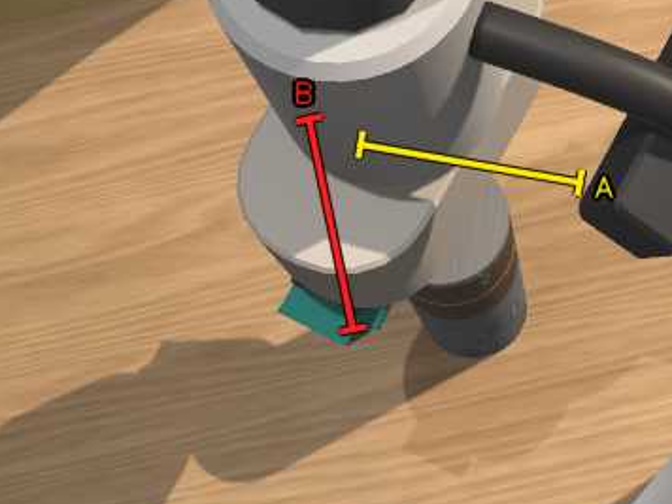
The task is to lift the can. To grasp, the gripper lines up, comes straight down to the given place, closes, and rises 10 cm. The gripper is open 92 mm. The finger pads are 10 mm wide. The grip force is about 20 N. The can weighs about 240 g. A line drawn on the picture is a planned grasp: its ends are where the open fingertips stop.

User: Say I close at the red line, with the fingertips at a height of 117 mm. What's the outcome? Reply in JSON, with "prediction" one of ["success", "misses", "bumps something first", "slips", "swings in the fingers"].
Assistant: {"prediction": "misses"}
